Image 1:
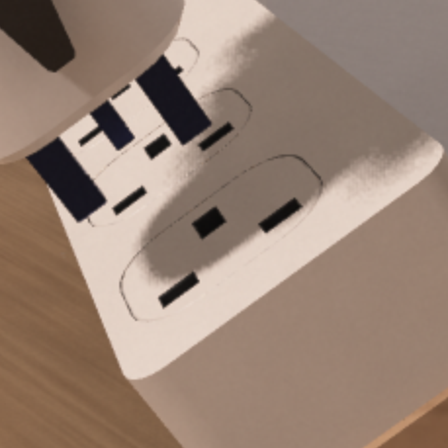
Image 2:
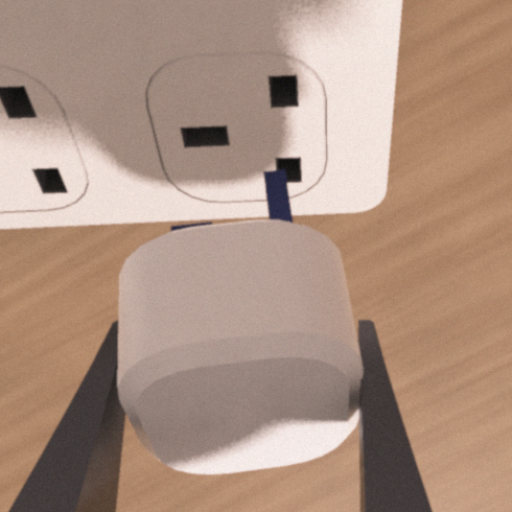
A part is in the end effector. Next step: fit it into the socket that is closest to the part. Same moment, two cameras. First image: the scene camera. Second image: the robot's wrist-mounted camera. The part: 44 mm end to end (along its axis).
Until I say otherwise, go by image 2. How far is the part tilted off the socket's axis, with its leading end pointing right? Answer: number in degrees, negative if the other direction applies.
-5

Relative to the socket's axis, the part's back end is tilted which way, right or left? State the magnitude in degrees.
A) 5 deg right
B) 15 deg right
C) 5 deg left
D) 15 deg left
A

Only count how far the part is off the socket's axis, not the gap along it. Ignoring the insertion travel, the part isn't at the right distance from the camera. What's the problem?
It's too far from the camera.
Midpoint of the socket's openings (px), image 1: x=217, y=235
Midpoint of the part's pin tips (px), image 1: x=131, y=152
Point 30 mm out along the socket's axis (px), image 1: x=121, y=104
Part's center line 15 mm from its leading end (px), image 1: x=82, y=86
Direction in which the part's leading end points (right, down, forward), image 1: [0.53, 0.66, 0.54]
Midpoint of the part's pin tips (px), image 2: x=230, y=224
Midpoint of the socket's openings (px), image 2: x=241, y=135
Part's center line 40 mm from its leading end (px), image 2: x=247, y=403
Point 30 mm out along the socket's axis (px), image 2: x=240, y=246
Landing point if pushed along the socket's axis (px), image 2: x=232, y=148
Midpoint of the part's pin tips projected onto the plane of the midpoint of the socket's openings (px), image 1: x=198, y=243
